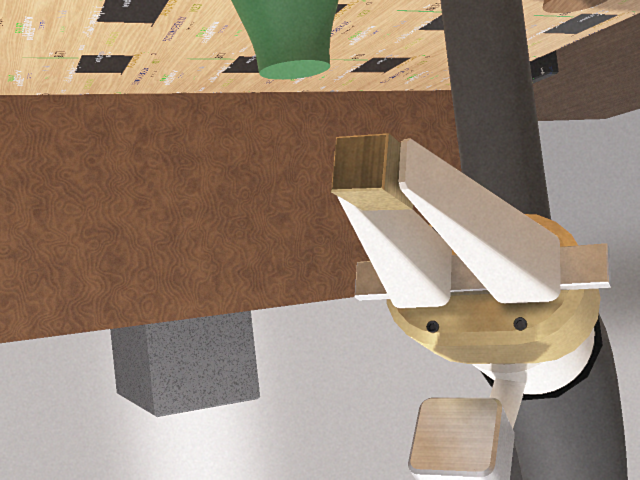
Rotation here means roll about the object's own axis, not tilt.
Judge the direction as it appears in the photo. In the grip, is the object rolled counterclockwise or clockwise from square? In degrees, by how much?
clockwise, 5°
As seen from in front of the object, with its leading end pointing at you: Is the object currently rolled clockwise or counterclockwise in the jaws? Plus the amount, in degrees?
clockwise, 5°
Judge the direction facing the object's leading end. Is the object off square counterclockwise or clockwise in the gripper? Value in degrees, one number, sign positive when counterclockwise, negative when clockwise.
-5
